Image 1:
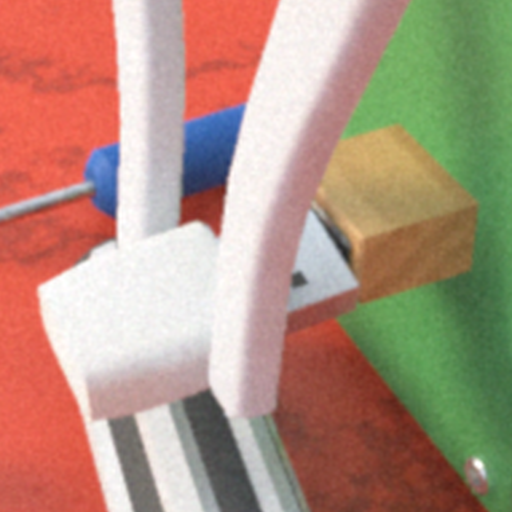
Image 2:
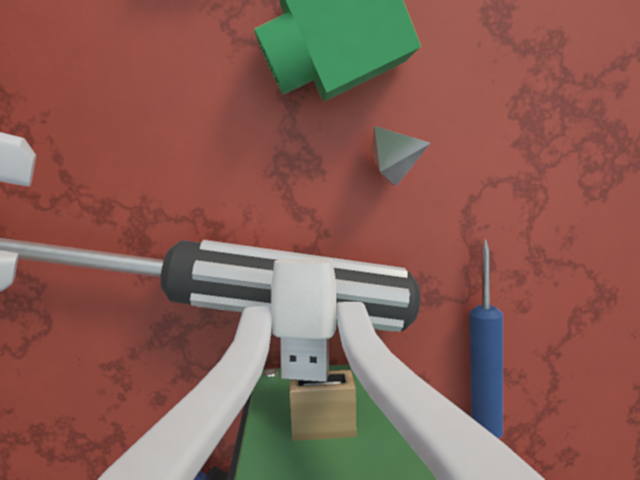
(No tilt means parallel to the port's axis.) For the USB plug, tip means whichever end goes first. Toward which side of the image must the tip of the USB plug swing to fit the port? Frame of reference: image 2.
Right
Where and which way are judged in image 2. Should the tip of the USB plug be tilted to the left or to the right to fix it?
The tip should be tilted to the right.
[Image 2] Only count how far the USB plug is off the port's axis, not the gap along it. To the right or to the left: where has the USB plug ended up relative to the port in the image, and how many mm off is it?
To the left, 4.4 mm
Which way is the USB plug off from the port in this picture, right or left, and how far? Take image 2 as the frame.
Left, 4.4 mm
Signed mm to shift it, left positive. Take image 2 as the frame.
-4.4 mm
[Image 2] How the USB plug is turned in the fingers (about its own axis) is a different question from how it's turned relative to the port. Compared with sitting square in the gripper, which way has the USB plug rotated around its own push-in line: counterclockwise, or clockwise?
It has rotated clockwise, by 13 degrees.
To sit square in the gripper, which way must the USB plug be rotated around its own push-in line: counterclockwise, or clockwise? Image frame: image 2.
It must be rotated counterclockwise, by 13 degrees.
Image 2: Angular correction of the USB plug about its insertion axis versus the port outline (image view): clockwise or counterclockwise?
counterclockwise
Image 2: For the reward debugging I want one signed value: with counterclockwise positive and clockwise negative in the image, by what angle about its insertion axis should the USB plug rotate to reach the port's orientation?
13°
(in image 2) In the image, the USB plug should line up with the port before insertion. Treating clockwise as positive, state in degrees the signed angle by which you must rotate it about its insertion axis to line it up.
-13°
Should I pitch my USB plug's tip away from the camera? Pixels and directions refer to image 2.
Yes.
